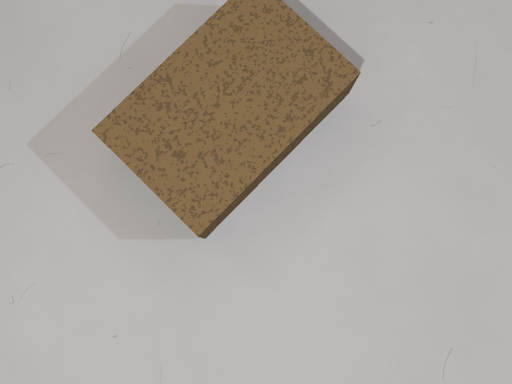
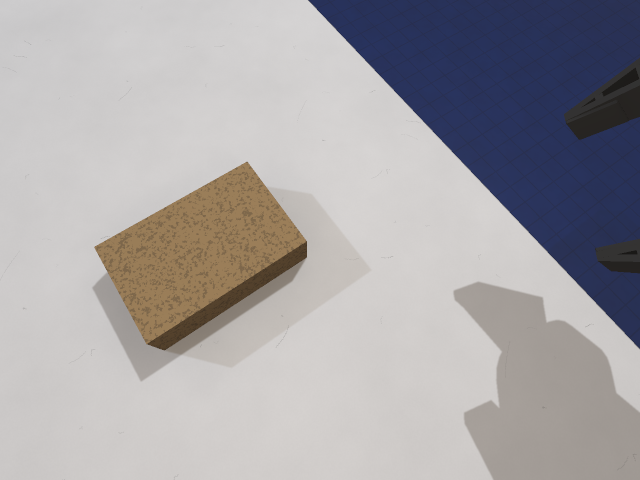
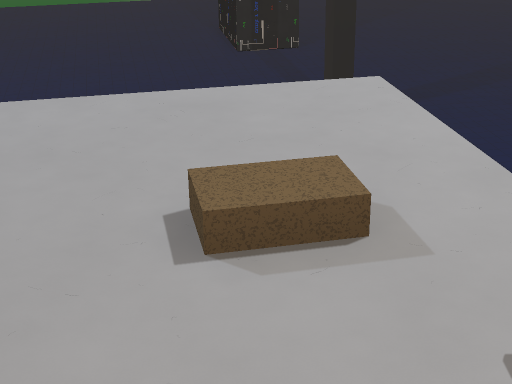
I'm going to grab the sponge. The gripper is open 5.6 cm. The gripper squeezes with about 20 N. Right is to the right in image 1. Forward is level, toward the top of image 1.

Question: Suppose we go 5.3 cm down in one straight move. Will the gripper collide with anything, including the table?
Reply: No
